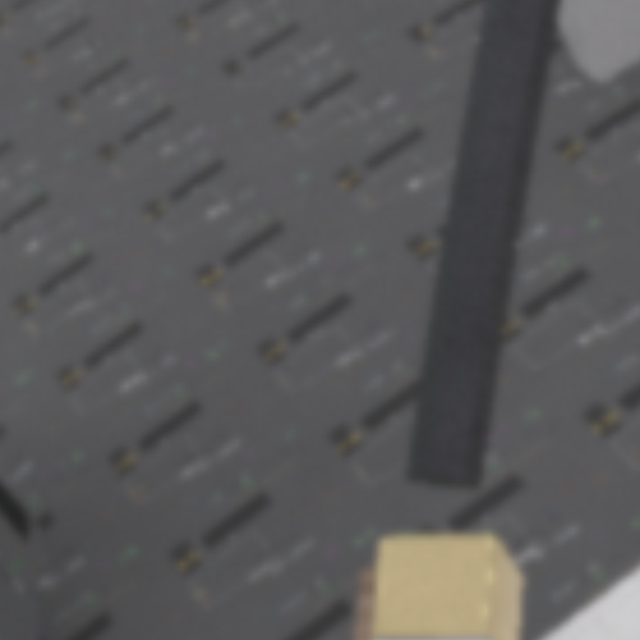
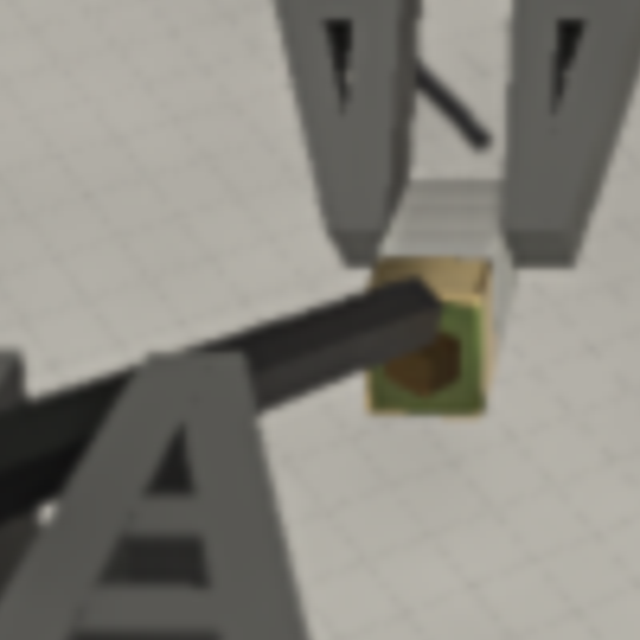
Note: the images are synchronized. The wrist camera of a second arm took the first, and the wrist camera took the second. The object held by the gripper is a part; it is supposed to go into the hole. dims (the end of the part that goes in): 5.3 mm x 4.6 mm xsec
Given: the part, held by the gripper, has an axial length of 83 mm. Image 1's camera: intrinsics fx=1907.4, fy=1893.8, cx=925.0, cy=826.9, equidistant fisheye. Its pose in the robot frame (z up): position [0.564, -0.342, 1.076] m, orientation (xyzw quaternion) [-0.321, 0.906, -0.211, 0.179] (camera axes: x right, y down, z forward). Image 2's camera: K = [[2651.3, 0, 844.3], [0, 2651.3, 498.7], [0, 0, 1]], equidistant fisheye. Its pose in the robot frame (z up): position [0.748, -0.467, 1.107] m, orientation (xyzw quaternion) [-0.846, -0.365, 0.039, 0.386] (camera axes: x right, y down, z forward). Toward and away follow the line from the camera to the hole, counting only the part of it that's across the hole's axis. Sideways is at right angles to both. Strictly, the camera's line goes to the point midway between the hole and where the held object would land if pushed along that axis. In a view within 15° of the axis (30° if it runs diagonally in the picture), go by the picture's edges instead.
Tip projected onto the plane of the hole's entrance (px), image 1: [439, 531]
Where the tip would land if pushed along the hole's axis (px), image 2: [416, 294]
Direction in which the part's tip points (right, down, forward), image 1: [-0.14, 0.99, 0.10]
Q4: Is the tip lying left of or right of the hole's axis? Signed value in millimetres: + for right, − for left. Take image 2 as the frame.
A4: -1.8
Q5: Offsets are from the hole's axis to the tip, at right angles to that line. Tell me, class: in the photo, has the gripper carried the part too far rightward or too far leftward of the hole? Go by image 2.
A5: It has carried it too far leftward.
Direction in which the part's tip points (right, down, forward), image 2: [0.12, -0.17, 0.98]
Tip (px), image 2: [409, 312]
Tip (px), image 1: [443, 486]
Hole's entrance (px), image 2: [422, 358]
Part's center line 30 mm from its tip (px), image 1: [510, 70]
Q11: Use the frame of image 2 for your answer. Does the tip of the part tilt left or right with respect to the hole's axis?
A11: Right
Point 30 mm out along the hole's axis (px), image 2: [357, 562]
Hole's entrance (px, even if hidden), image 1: [452, 554]
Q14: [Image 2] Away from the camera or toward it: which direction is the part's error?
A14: Toward the camera.
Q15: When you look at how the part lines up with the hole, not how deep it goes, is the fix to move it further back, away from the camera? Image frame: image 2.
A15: Yes
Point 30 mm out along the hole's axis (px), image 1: [486, 187]
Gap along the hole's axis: 3.3 mm
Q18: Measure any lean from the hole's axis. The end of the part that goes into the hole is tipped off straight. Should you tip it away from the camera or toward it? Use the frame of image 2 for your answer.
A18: toward
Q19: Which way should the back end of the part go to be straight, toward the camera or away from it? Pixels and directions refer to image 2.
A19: Away from the camera, by 13°.
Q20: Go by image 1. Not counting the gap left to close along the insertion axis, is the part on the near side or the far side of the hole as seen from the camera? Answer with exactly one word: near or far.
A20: near
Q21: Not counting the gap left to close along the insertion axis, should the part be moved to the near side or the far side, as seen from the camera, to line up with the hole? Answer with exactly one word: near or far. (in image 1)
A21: far
